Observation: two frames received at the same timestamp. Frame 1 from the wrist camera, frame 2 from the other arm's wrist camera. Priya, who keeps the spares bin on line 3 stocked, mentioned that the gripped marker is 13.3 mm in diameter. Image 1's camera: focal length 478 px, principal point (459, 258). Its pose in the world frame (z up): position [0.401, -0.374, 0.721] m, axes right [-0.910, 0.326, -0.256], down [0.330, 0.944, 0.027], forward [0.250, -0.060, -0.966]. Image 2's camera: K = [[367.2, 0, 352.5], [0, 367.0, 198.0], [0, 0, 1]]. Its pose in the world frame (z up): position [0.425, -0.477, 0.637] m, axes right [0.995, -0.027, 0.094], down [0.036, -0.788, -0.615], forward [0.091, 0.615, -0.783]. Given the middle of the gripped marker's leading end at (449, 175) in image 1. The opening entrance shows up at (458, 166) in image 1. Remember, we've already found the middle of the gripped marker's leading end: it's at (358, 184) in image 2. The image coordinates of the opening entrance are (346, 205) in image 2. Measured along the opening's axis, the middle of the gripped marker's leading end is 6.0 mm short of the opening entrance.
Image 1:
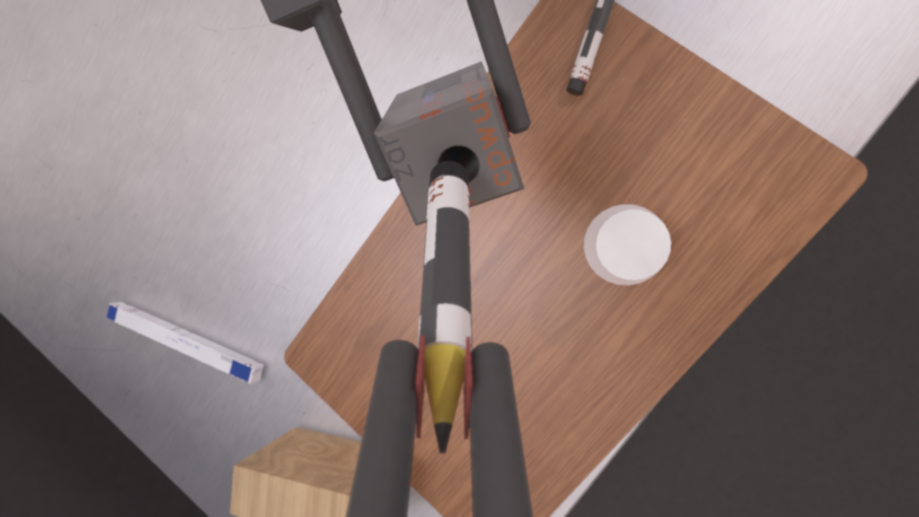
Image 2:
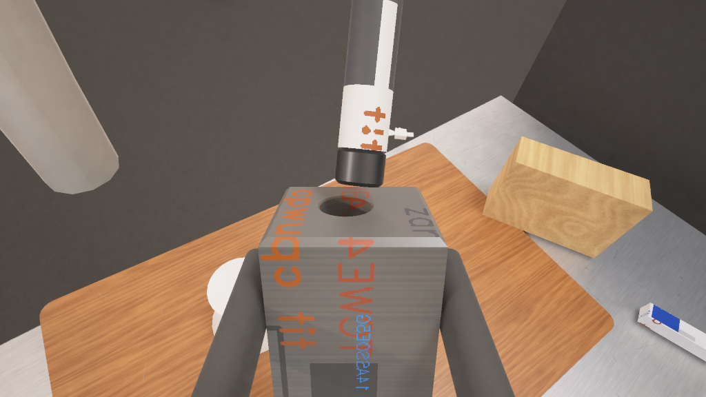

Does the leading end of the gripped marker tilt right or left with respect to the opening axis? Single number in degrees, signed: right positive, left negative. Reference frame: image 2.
-6
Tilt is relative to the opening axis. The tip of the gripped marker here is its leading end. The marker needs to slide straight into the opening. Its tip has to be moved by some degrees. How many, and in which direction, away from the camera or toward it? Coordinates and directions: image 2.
15 degrees, away from the camera.
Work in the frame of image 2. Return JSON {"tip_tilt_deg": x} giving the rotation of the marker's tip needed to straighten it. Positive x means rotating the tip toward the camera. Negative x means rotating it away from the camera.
{"tip_tilt_deg": -15}
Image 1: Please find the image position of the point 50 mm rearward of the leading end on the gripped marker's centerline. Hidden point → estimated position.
(446, 282)
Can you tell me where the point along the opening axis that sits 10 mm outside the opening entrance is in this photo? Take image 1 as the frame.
(458, 175)
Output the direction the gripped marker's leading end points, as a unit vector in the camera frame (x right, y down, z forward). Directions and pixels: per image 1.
[0.00, -0.70, 0.71]
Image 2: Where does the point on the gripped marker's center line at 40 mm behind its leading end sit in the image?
(374, 33)
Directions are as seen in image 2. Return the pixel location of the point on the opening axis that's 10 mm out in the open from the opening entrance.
(345, 170)
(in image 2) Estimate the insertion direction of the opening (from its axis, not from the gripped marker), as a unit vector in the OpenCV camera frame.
[0.00, 0.93, 0.36]
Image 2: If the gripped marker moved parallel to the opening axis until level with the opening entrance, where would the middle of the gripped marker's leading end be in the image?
(358, 204)
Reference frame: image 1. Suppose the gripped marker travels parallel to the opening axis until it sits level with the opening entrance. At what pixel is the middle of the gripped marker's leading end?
(449, 170)
